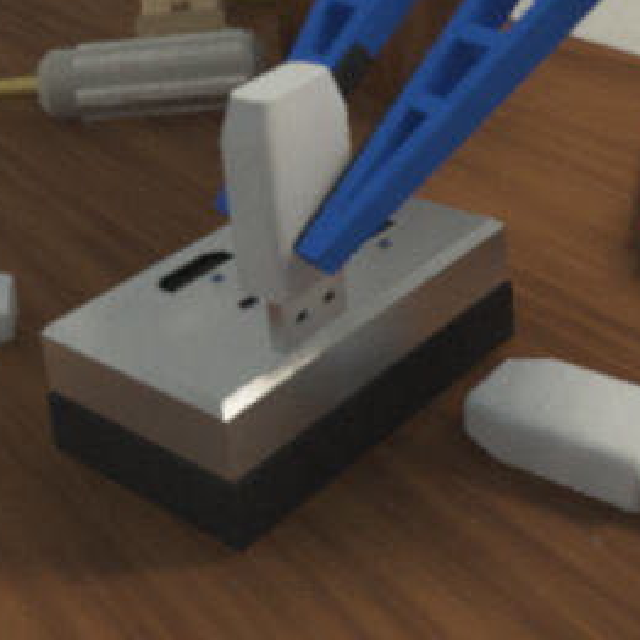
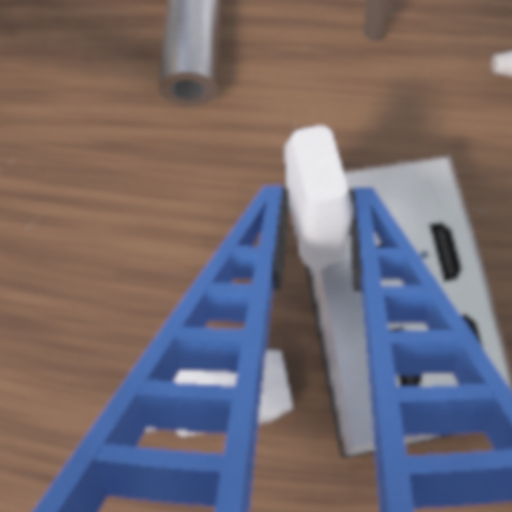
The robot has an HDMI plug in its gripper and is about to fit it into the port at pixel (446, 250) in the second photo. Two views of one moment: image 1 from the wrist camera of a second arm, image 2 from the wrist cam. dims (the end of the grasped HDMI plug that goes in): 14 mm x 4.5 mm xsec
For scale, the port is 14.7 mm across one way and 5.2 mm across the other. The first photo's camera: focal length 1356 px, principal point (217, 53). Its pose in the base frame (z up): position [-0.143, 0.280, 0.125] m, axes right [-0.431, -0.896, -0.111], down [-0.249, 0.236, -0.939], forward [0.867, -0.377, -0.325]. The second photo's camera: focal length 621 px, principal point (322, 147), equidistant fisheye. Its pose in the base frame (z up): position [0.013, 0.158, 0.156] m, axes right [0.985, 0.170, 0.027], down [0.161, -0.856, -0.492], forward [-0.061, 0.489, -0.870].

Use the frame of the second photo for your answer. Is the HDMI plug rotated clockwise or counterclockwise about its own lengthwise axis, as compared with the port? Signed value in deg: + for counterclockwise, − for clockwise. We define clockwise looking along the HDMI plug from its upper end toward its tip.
3
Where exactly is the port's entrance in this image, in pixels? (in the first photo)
(193, 270)
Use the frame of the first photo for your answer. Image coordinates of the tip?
(305, 329)
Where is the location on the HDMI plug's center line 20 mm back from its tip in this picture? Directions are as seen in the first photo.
(292, 199)
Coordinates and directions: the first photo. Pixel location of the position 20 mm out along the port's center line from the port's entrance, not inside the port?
(178, 154)
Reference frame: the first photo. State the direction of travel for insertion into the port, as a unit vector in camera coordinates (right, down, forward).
[0.11, 0.94, 0.32]
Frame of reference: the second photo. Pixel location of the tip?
(315, 240)
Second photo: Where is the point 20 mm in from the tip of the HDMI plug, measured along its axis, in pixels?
(316, 203)
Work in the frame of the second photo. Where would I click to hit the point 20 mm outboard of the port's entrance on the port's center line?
(466, 216)
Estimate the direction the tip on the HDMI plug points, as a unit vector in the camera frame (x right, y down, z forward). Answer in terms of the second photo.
[-0.03, 0.49, 0.87]
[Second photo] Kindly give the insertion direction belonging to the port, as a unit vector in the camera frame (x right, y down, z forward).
[-0.03, 0.49, 0.87]
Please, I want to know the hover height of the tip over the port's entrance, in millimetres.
2.7
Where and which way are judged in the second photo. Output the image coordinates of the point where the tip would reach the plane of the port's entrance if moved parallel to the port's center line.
(315, 244)
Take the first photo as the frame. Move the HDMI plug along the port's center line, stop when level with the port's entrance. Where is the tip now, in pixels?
(307, 345)
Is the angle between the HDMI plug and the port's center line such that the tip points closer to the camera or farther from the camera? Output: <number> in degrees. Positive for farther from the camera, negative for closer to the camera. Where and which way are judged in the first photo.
0
